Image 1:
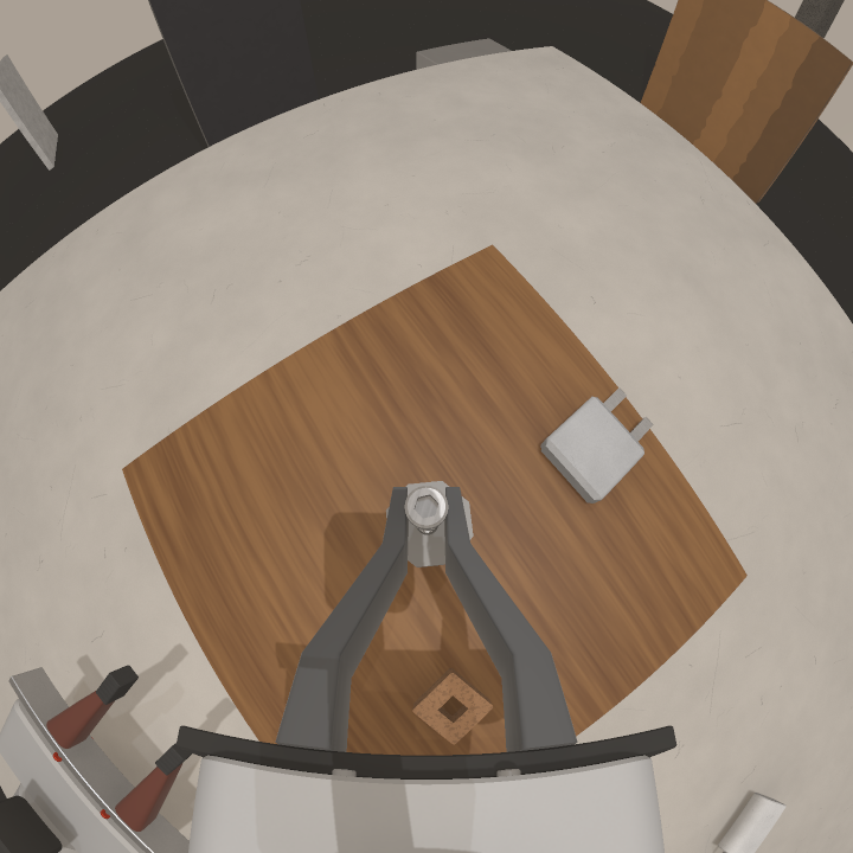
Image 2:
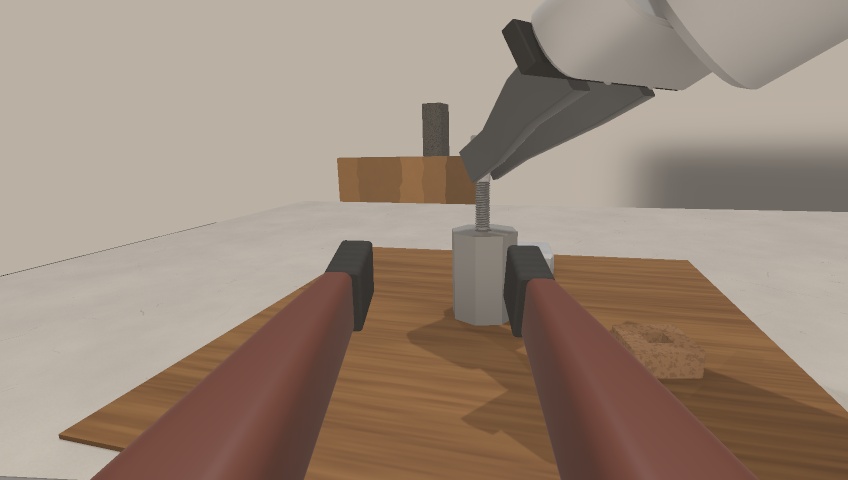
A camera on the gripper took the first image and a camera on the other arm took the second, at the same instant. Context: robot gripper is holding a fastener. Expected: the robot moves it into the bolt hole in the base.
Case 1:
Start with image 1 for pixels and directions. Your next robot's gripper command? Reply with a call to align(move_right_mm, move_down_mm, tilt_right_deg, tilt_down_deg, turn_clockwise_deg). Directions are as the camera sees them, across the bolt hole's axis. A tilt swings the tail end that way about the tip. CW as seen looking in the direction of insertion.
align(0.3, 0.2, 0, 0, 0)

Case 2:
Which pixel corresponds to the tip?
(426, 523)

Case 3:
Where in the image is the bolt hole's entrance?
(427, 523)

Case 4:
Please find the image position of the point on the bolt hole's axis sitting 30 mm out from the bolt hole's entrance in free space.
(427, 514)

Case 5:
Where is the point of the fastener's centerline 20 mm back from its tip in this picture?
(426, 517)

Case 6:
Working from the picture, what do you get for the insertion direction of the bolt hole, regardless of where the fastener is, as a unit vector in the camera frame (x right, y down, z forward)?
[0.00, 0.31, 0.95]

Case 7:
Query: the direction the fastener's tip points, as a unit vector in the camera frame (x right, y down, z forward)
[0.00, 0.31, 0.95]

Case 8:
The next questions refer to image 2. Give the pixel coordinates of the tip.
(482, 228)

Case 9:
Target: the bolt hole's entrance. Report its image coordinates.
(483, 230)

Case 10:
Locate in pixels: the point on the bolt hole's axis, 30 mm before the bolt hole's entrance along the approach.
(483, 173)

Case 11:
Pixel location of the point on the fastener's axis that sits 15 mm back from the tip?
(482, 200)

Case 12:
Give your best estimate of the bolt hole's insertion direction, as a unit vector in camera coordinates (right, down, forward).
[0.03, 0.97, 0.22]

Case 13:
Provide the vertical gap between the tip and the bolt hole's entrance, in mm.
1

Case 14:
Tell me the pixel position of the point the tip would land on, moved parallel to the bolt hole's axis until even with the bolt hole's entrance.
(482, 230)

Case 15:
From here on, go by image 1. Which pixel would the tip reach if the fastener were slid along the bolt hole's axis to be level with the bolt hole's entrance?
(426, 523)
